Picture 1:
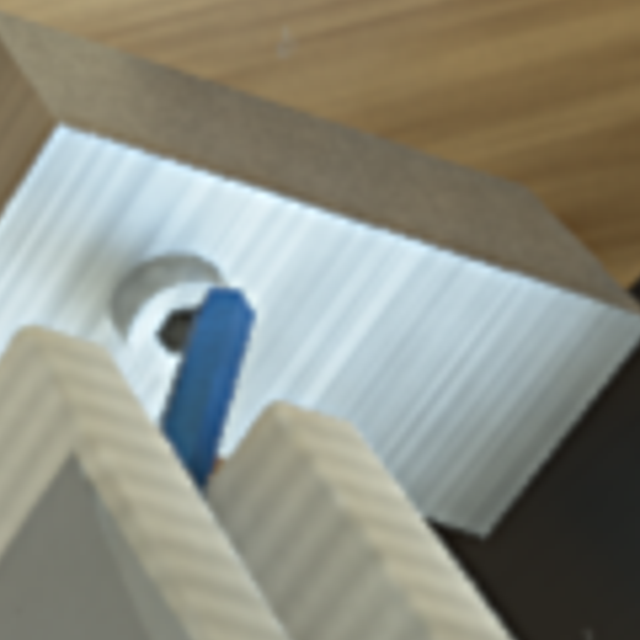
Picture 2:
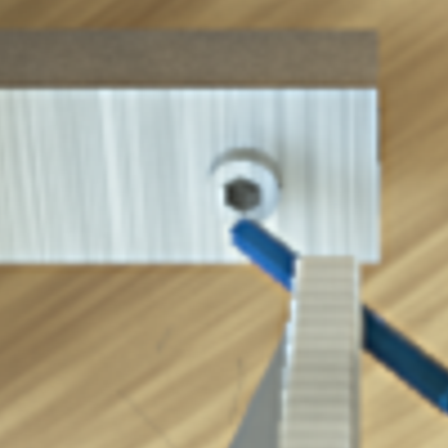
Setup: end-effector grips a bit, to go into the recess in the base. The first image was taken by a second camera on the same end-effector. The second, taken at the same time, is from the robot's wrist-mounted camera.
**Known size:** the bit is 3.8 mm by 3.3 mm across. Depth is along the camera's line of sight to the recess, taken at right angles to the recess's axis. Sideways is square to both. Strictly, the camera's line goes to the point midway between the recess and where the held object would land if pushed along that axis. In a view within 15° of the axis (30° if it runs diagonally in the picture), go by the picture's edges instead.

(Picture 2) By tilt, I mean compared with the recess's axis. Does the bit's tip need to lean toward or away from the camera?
It needs to lean toward the camera.
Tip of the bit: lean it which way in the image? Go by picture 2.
Right
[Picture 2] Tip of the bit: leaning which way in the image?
Left
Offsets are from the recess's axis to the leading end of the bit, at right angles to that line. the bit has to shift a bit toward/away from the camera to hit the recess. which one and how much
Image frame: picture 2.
toward, 3.3 mm
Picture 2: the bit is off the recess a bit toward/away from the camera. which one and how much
away, 3.3 mm
